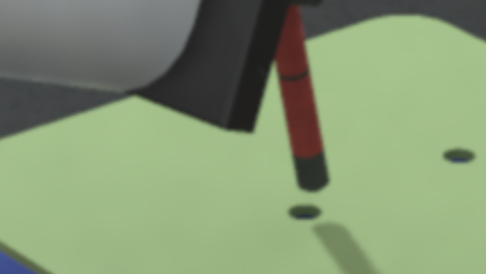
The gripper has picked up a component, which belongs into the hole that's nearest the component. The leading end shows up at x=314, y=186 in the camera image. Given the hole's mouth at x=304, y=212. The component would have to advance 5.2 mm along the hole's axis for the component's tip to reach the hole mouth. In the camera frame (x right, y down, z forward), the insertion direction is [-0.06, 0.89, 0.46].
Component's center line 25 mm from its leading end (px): x=288, y=44
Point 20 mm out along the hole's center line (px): x=304, y=87
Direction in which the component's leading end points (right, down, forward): [0.06, 0.78, 0.62]
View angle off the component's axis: 53.7 degrees
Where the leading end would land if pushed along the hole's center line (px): x=314, y=218
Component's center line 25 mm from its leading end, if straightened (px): x=314, y=28
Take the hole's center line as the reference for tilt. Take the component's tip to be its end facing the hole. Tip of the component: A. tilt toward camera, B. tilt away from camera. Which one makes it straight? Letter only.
A
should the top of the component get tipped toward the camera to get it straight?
no
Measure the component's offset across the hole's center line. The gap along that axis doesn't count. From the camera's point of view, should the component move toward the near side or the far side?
Toward the far side.
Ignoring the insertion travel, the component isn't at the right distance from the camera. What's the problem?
It's too close to the camera.
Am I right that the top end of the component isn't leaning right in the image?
Yes
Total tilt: 12.8 degrees
